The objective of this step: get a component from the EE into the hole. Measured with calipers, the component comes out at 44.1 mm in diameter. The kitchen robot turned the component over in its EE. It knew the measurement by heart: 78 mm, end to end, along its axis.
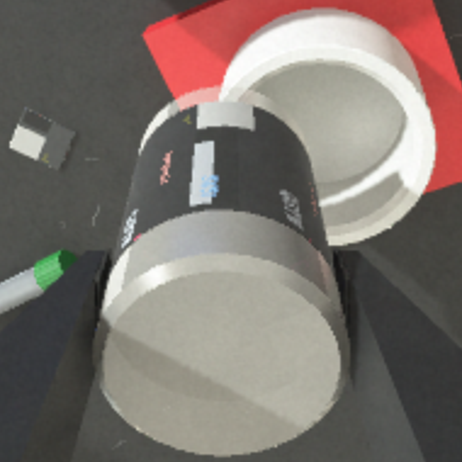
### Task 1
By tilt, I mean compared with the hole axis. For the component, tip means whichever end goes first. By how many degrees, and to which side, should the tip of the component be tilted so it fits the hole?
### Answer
5.8° to the right
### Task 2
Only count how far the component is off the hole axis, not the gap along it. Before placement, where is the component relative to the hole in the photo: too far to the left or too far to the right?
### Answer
It's too far to the left.
